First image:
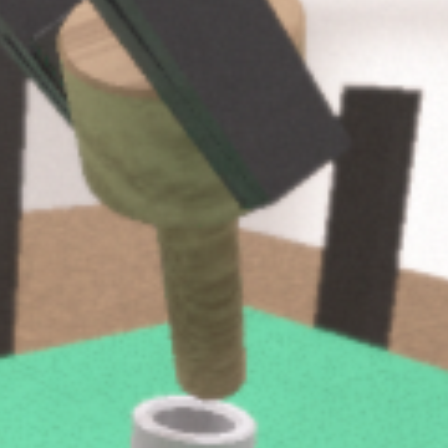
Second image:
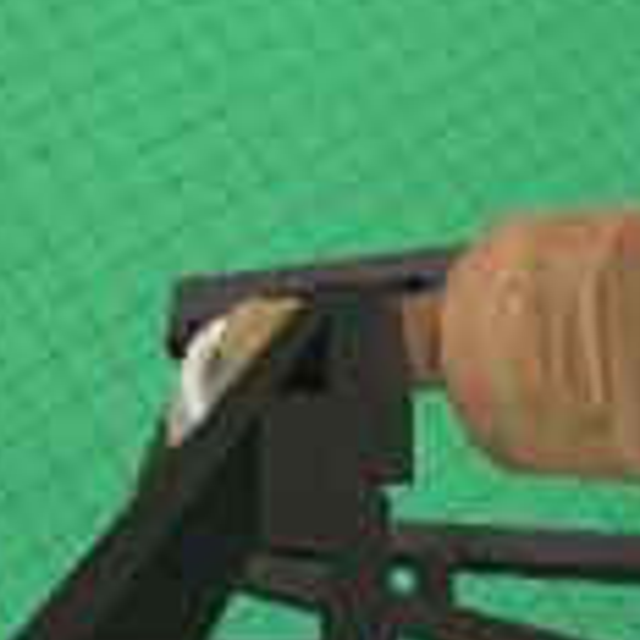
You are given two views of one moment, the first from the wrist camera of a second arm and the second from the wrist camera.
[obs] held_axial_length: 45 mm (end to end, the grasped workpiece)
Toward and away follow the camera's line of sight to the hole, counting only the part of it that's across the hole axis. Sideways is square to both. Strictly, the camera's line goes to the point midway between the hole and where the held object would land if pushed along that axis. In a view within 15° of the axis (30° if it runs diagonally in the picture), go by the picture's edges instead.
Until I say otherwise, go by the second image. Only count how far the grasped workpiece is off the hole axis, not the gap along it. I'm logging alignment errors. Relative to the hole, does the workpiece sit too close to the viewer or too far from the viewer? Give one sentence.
It sits too far from the viewer.
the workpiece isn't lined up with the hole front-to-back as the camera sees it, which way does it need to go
forward, toward the camera
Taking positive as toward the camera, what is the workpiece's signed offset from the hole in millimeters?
-1.1 mm
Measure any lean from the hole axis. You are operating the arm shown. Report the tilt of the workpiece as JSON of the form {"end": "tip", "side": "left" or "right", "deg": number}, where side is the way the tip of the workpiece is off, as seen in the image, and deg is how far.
{"end": "tip", "side": "left", "deg": 36}
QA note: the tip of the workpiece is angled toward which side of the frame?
Left
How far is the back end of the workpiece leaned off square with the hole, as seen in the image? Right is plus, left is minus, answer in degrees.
36°
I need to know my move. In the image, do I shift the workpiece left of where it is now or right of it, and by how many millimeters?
Right of it, 1.6 mm
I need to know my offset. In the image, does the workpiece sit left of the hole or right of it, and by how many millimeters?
Left of it, 1.6 mm
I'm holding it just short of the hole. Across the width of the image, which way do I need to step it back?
To the right.
